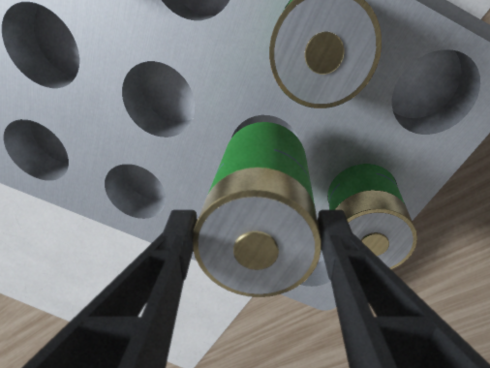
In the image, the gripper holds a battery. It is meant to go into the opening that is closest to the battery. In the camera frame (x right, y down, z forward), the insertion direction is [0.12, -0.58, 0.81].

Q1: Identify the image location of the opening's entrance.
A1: (264, 150)

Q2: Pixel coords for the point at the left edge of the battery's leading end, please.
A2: (224, 154)

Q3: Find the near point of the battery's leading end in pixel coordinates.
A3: (274, 122)

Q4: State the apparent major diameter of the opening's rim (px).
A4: 71 px

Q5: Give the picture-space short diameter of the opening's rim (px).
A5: 66 px

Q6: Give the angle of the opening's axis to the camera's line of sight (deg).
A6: 23.8 degrees

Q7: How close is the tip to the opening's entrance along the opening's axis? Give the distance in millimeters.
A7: 26.6 mm

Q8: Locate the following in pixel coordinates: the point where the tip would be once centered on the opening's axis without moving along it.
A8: (258, 176)

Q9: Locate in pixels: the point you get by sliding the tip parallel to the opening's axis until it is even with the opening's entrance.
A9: (270, 138)

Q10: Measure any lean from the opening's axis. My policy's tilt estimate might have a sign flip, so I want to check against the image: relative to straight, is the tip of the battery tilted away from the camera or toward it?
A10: The tip is tilted away from the camera.

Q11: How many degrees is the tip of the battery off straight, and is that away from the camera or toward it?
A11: 5.0°, away from the camera

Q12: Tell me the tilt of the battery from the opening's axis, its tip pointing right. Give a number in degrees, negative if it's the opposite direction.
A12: -2.5

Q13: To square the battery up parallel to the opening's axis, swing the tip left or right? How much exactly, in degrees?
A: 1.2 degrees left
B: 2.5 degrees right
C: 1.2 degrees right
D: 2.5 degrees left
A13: B

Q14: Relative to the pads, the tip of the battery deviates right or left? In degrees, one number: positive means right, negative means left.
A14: 3.1

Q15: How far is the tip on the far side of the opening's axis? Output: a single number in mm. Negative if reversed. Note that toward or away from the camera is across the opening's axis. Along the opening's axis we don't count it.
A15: -6.4

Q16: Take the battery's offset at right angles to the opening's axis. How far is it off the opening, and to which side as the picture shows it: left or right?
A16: 1.3 mm to the right

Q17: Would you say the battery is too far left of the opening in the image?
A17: No

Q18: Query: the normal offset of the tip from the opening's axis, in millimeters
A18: 6.5 mm
